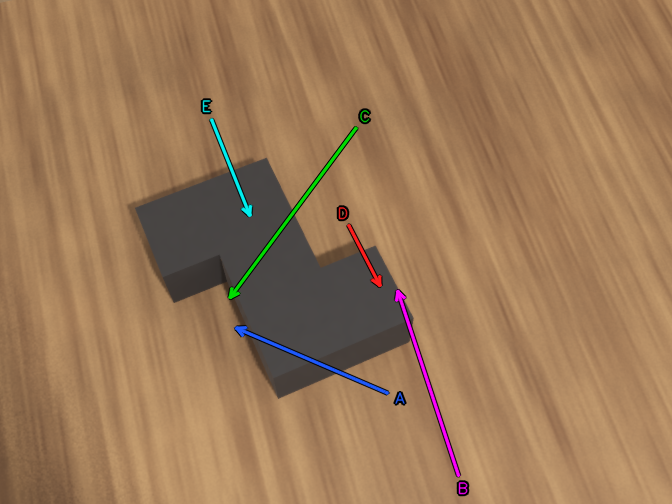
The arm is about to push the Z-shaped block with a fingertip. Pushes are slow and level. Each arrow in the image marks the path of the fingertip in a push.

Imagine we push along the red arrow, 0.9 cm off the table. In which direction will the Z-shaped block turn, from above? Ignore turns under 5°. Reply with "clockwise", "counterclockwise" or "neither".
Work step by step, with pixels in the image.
The push goes from [348, 225] to [379, 285].
In the image, it goes mostly down.
The center of mass is at [272, 275].
The push's line passes right of the center of mass.
Pushing down, right of the center of mass, turns it clockwise.
Answer: clockwise
